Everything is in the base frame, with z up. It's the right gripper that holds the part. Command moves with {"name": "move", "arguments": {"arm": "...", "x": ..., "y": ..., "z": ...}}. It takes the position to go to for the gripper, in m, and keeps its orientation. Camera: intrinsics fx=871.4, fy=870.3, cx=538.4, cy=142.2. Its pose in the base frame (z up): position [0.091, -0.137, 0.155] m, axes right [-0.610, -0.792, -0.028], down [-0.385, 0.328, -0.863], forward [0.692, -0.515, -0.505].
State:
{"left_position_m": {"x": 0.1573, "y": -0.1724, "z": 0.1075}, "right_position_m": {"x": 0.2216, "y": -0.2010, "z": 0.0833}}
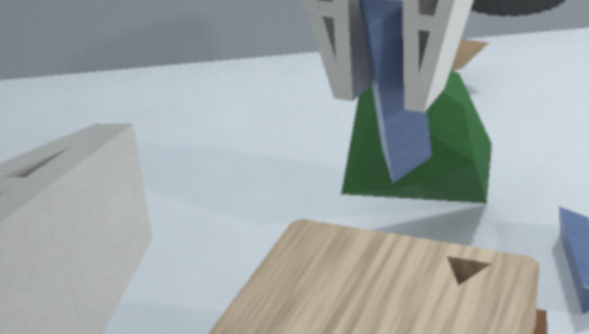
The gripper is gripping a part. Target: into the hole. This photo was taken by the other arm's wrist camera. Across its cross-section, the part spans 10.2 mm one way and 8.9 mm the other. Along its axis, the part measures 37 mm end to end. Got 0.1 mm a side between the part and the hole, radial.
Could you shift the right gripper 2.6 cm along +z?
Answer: {"name": "move", "arguments": {"arm": "right", "x": 0.2216, "y": -0.2010, "z": 0.1093}}
